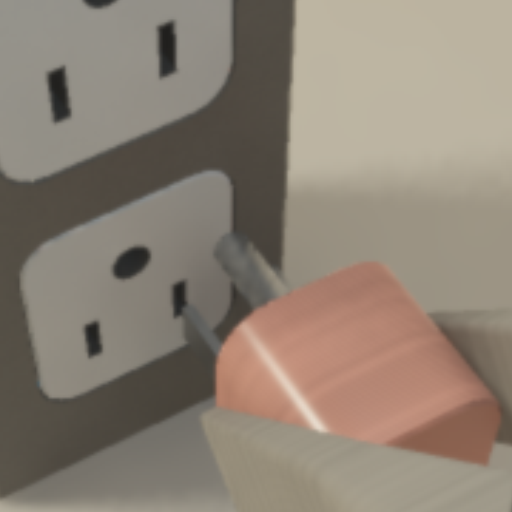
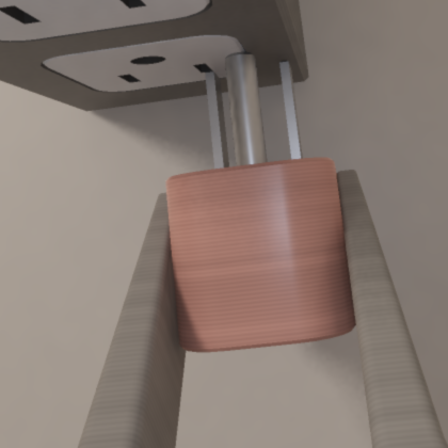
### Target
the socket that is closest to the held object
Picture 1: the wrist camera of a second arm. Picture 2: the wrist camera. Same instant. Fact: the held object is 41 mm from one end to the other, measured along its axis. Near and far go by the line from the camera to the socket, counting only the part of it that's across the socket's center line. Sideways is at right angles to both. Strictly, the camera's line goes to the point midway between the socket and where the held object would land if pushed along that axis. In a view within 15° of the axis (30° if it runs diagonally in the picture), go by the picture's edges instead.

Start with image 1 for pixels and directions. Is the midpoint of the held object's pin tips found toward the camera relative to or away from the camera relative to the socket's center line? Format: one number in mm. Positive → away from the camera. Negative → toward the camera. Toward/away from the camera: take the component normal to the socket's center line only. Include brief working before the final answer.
Image 1: leading end at (227,274), socket at (134,293)
Image 2: leading end at (244,62), socket at (158,67)
Let g be the gap along the axis, d the offset away from image 1's camera, and s the offset to the right in image 1
s ≈ 11.1 mm
In image 1 it looks 5.0 mm out along the axis: 0.82 g + 0.57 d - 0.02 s = 5.0
In image 2 it looks 14.1 mm across the axis (right is positive): 0.57 d + 0.82 s = 14.1
Solving: g = 0.3 mm, d = 8.8 mm
So: 8.8
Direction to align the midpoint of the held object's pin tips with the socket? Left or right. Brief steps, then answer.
Leading end at (227,274), socket at (134,293)
Gap along the axis ≈ 0.2 mm
Pushed straight in, it lands at (227,273)
Its miss has a component of 87.3 px right
Scale that way ≈ 7.86 px/mm
Offset = 87.3 / 7.86 = 11.1 mm
So: Left
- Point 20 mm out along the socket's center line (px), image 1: (213,407)
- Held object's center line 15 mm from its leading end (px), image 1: (287,354)
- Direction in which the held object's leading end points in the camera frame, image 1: [-0.49, -0.77, 0.41]
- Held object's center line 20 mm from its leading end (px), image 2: (258,184)
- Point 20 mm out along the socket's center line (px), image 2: (169,193)
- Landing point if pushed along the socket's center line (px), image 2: (244,61)
